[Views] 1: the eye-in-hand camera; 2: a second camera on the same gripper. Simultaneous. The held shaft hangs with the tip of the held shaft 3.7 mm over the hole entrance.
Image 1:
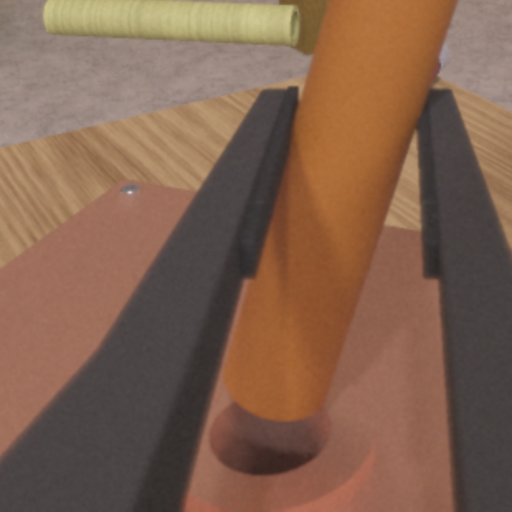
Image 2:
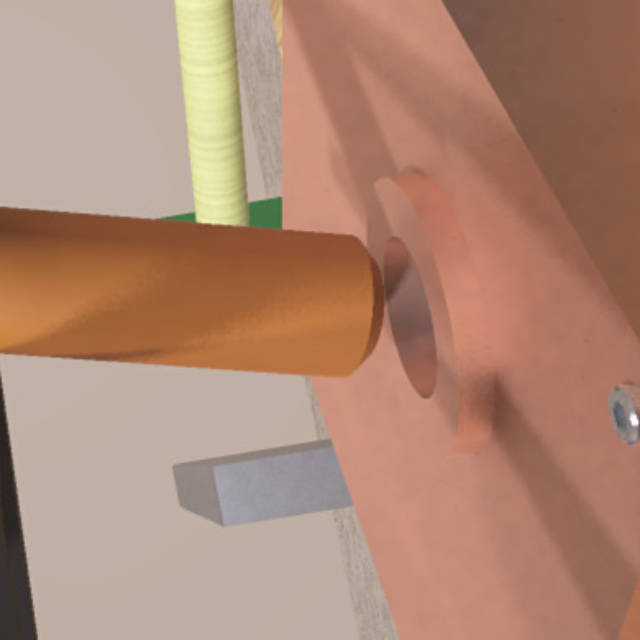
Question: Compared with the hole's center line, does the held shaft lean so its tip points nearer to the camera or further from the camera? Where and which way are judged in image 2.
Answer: further
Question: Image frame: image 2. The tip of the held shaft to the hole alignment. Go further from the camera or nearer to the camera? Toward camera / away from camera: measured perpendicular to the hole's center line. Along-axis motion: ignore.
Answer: nearer
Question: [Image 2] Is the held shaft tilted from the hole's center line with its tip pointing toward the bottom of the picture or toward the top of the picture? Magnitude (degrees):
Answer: 14° down
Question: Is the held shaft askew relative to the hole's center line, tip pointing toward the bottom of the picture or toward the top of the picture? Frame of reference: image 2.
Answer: down
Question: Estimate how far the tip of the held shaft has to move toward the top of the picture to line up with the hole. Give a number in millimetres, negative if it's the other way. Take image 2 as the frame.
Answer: -1.8
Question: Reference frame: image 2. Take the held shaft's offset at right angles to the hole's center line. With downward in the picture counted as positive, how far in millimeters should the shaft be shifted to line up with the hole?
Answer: +1.8 mm
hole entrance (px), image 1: (270, 430)
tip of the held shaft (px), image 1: (272, 392)
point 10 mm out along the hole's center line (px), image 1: (267, 370)
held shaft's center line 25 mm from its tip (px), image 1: (317, 245)
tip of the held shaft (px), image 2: (363, 307)
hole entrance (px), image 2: (408, 317)
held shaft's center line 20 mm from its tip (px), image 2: (178, 293)
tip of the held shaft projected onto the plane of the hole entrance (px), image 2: (398, 301)
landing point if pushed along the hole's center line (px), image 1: (273, 413)
